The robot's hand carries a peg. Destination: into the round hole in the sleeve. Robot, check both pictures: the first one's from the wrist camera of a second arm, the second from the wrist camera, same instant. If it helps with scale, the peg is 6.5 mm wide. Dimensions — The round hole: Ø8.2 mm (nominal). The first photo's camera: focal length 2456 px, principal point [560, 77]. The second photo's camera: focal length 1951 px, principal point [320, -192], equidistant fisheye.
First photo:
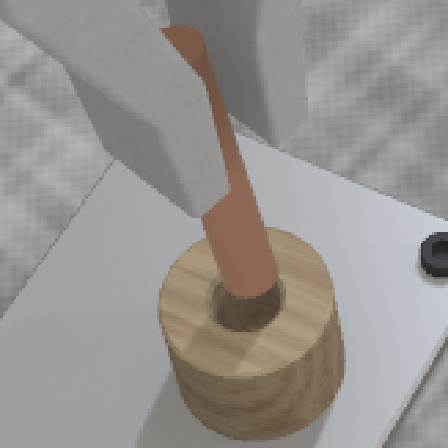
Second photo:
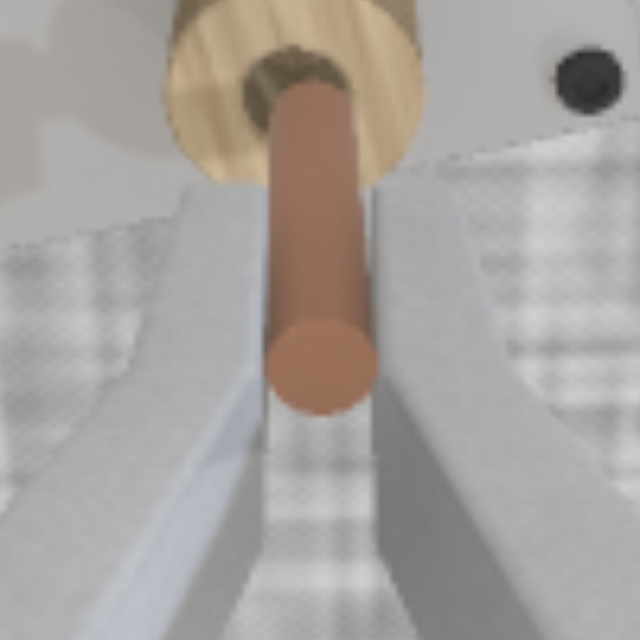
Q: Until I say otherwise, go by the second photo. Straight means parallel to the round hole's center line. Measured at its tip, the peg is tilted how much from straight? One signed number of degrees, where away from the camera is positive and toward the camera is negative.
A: +8°
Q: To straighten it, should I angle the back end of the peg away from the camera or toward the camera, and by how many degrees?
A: Away from the camera, 8 degrees
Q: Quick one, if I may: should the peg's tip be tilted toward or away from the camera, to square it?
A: Toward
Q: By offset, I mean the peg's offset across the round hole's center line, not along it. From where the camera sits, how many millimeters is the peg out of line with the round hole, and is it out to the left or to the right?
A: 1.4 mm, to the right
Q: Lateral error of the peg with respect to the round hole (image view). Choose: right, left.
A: Right
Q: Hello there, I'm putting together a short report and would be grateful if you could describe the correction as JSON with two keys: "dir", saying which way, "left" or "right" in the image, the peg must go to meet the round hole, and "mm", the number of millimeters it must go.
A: {"dir": "left", "mm": 1.4}
